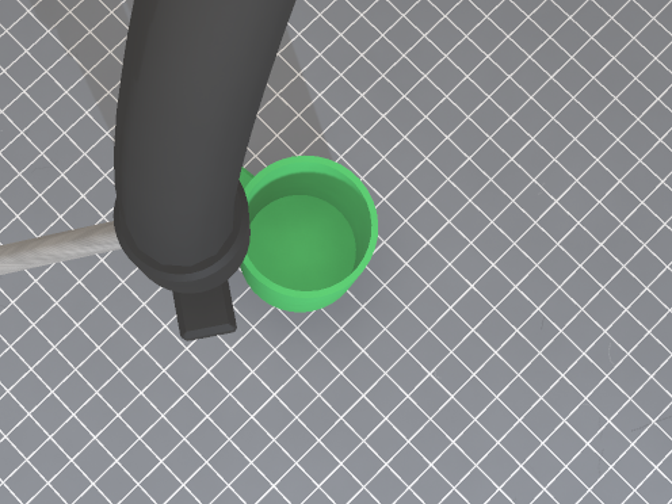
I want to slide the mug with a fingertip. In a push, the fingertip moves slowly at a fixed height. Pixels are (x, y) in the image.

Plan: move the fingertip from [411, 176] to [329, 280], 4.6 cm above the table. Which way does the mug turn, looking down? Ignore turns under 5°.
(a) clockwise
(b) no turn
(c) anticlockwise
a
